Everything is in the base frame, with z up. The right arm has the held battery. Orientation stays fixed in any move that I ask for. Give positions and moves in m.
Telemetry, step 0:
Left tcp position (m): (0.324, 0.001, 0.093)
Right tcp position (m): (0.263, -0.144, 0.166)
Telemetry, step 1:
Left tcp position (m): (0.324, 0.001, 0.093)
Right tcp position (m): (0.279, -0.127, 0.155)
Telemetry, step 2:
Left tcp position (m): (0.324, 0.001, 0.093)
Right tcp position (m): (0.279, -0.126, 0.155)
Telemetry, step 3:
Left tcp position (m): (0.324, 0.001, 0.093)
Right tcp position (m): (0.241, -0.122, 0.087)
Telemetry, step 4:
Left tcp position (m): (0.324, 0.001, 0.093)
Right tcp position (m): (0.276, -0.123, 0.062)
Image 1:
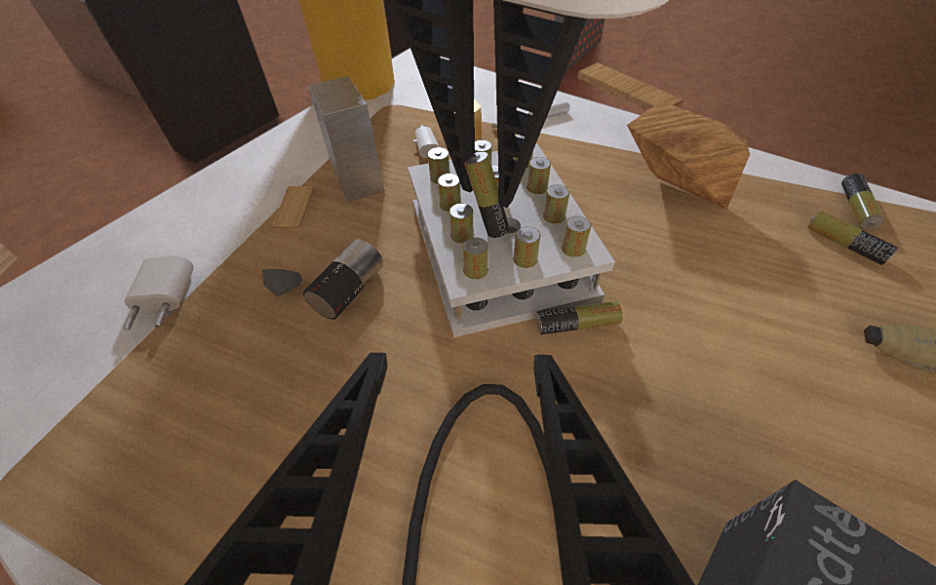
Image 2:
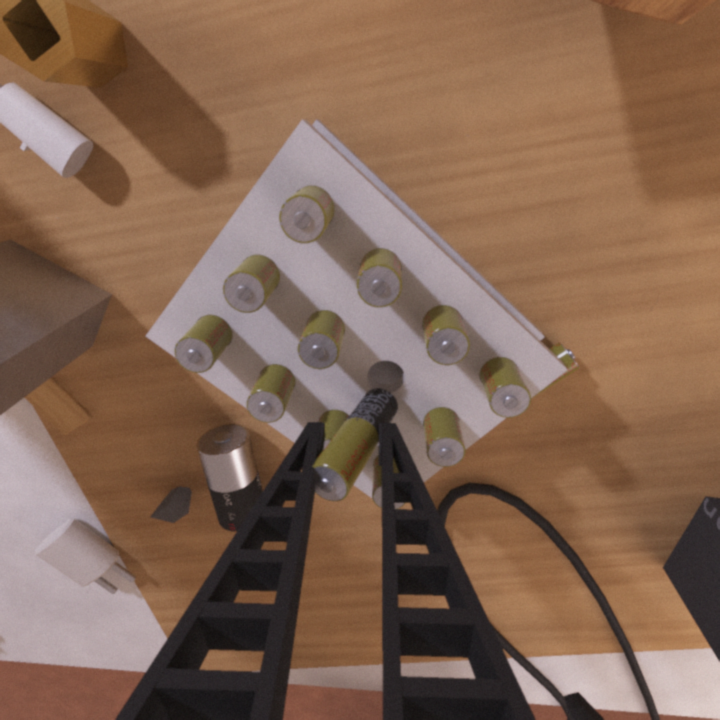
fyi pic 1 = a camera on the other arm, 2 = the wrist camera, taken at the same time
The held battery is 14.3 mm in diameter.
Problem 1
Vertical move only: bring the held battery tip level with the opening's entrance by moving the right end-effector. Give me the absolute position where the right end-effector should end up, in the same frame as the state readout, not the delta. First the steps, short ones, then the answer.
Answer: Now at (0.276, -0.123, 0.062)
Move by (0.000, 0.000, -0.002)
x: 0.276 + 0.000 = 0.276
y: -0.123 + 0.000 = -0.123
z: 0.062 - 0.002 = 0.060
Answer: (0.276, -0.123, 0.060)

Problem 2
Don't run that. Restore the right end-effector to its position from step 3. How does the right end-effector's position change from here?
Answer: (-0.035, 0.001, 0.025)
